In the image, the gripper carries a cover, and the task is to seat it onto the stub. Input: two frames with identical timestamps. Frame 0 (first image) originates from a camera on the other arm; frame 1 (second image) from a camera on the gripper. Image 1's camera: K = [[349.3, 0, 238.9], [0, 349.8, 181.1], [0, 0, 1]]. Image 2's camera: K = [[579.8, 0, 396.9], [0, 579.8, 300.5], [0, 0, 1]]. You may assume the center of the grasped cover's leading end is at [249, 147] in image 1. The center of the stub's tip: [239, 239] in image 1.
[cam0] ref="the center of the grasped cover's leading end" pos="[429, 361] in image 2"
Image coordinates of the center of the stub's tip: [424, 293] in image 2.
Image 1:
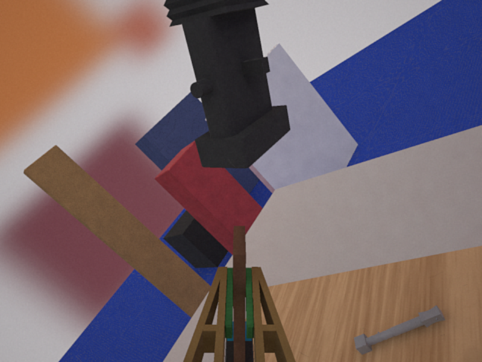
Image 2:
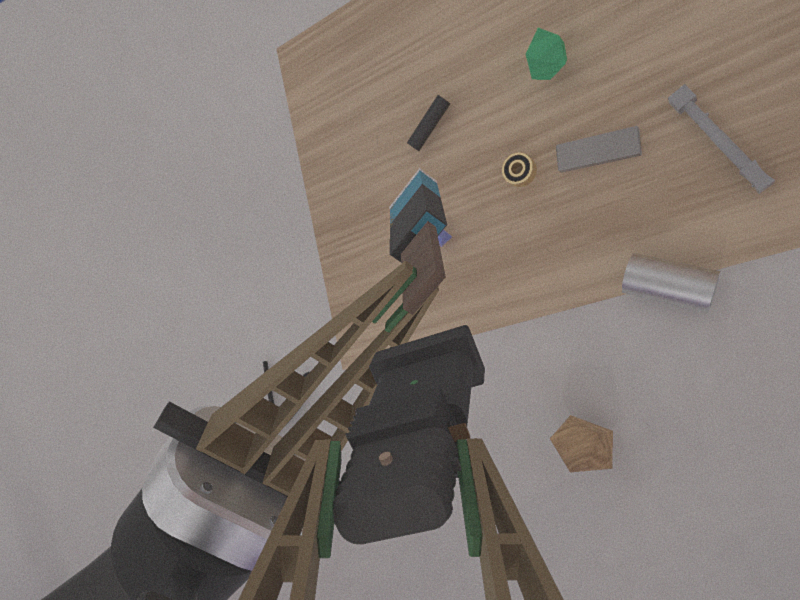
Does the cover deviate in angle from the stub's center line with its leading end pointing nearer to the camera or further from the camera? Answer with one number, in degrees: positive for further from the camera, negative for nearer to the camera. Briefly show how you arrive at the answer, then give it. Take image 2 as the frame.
Leading end at [429, 361]
50 mm back along its center line: [403, 459]
If it were straight, that would be at [441, 481]
The difference has a component of 21.8 px nearer to the camera
At about 3.34 px/mm, that's 21.8 / 3.34 = 6.5 mm
Its rear end leans asin(6.5 / 50) = 7° that way, so its leading end points further from the camera
So: 7
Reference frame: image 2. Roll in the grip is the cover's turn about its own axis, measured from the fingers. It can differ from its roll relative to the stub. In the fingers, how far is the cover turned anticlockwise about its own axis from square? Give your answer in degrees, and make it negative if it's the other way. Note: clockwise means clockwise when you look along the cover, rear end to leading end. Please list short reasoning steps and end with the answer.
Across its leading end, its midline runs from [383, 374] to [477, 347]
Square in the fingers, that would run from [379, 357] to [480, 364]
So it's rolled about 22° anticlockwise
So: 22
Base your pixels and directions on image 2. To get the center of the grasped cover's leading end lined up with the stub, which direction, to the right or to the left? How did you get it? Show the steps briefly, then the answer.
Leading end at [429, 361], stub at [424, 293]
Gap along the axis ≈ 36.3 mm
Pushed straight on, it lands at [423, 306]
Its miss has a component of 2.0 px to the left
Scale that way ≈ 2.79 px/mm
Offset = 2.0 / 2.79 = 0.7 mm
So: Right
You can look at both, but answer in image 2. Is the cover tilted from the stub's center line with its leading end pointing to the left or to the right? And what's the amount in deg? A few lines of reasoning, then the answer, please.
Leading end at [429, 361]
50 mm back along its center line: [403, 459]
If it were straight, that would be at [441, 481]
The difference has a component of 35.8 px to the left
At about 4.41 px/mm, that's 35.8 / 4.41 = 8.1 mm
Its rear end leans asin(8.1 / 50) = 9° that way, so its leading end points to the right
So: Right, 9°
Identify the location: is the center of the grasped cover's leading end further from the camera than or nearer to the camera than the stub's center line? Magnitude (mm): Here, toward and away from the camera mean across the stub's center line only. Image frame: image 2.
Further, 5.1 mm
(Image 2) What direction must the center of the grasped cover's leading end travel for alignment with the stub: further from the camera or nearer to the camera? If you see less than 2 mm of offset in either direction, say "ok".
Nearer
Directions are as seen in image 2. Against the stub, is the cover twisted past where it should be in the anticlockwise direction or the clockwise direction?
clockwise
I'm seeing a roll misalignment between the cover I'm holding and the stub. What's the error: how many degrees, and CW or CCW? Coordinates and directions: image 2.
30° CW
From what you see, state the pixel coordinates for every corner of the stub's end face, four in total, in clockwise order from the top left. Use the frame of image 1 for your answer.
[233, 226], [245, 226], [246, 254], [232, 254]
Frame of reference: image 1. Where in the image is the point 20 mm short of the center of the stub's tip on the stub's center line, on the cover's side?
[239, 189]
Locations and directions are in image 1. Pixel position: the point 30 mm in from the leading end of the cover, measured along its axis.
[227, 46]
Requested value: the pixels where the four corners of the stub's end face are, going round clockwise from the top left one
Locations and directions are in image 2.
[435, 270], [445, 277], [412, 315], [402, 308]
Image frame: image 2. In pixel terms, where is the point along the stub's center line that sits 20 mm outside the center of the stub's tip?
[427, 320]
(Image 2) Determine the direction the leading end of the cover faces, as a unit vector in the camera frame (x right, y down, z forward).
[0.17, -0.35, 0.92]
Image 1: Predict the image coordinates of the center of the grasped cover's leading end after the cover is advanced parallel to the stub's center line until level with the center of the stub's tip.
[248, 246]
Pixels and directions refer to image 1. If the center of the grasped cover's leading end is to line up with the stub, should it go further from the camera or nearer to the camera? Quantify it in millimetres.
Further, 4.2 mm
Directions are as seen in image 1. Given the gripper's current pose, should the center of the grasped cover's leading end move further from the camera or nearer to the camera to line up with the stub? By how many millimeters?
Further, 4.2 mm
